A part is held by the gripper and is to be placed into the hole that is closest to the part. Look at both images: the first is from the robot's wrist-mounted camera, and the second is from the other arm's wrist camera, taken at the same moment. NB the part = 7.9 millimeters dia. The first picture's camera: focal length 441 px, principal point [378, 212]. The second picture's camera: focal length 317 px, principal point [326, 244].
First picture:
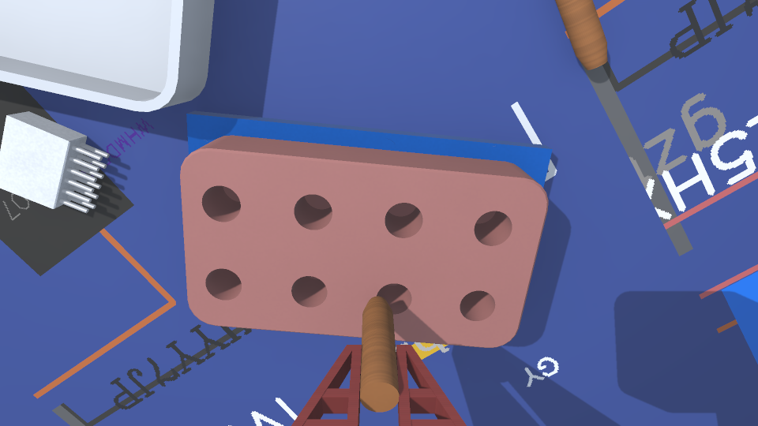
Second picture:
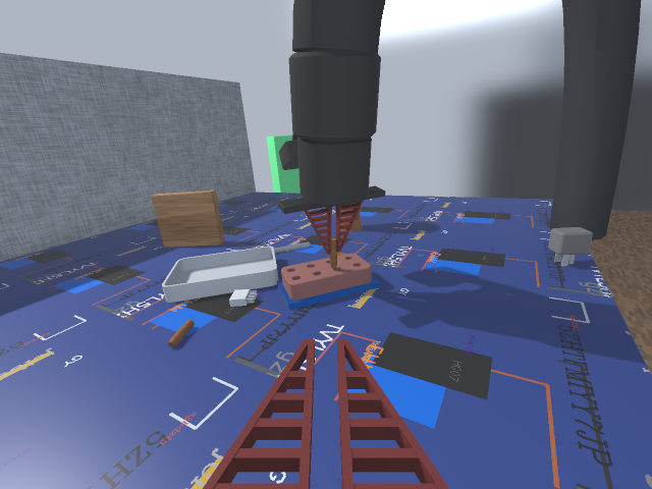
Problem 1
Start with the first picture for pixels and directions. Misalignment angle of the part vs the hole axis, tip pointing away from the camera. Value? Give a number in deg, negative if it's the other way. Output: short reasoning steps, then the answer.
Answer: If it were straight, the part would be seen about 32° from end-on
It's seen about 34° from end-on
Its back end leans 34 - 32 = 2° farther from the camera, so its tip points closer to the camera
=> -2

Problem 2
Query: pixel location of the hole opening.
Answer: [394, 299]

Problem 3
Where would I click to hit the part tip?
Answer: [377, 304]

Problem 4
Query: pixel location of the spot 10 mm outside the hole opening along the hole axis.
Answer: [395, 320]

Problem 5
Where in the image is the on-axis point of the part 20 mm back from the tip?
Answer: [378, 355]

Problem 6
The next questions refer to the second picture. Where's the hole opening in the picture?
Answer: [337, 269]

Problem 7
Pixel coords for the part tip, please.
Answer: [333, 267]

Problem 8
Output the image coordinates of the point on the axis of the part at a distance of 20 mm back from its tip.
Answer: [333, 250]

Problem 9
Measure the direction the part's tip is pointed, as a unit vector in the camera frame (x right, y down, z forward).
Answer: [0.05, 0.93, 0.35]

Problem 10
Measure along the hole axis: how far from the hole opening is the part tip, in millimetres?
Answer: 2.8 mm

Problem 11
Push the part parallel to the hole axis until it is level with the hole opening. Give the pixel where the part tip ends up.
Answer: [334, 270]

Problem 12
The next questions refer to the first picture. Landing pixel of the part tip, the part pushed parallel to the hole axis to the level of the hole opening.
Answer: [377, 299]

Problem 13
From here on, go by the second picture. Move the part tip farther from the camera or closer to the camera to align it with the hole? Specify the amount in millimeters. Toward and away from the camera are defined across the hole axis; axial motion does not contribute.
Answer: 1.9 mm farther

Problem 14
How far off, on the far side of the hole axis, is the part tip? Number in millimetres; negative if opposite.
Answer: -1.9

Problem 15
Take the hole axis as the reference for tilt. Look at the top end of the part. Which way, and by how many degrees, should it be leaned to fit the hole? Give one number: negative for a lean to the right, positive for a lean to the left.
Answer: +2°
